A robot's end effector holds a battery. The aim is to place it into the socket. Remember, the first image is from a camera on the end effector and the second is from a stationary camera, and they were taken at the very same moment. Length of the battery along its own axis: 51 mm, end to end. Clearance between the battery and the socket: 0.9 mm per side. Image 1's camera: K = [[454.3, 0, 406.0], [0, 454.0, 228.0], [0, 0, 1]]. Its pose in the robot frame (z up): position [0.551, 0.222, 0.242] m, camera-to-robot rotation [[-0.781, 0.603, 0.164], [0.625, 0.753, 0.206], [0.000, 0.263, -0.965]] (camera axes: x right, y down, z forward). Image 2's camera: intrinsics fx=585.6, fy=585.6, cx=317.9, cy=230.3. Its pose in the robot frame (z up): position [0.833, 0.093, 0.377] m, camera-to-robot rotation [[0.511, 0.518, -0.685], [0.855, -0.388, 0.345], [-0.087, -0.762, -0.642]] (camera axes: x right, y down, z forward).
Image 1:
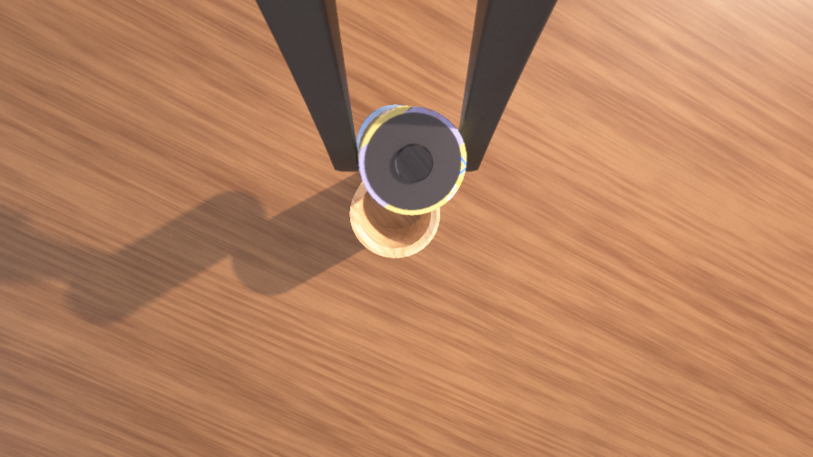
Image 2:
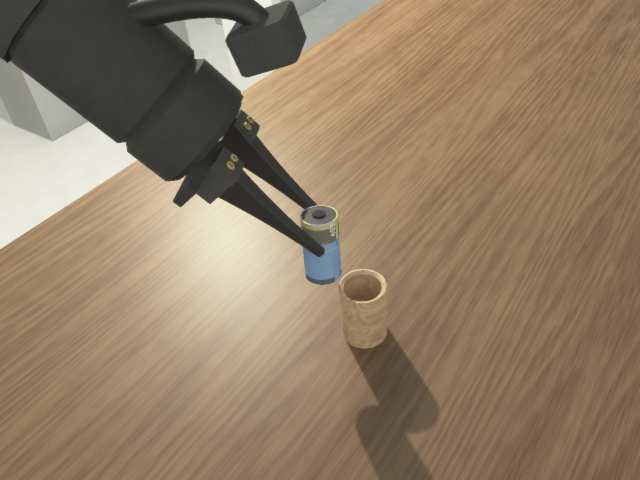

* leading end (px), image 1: [394, 143]
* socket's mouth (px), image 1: [394, 215]
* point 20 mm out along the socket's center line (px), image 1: [393, 229]
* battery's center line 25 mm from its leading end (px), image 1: [402, 151]
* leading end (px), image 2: [323, 273]
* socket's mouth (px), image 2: [362, 285]
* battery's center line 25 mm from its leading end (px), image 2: [321, 245]
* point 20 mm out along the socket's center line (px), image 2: [361, 265]
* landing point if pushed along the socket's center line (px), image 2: [324, 283]
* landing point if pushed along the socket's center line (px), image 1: [395, 141]
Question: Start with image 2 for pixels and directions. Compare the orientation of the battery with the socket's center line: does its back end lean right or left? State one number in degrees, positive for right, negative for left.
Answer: 1
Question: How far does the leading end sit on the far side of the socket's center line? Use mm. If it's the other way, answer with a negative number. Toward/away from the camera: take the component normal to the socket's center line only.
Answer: 4.9
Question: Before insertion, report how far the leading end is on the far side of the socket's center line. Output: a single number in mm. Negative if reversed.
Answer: 4.9
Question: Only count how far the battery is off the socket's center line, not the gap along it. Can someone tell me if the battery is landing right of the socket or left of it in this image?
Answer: It's landing left of it.
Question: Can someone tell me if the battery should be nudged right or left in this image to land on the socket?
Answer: It should be nudged right.
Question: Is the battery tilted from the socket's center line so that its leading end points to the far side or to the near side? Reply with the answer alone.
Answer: near side
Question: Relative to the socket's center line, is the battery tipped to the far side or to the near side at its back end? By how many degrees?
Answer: 6° to the far side
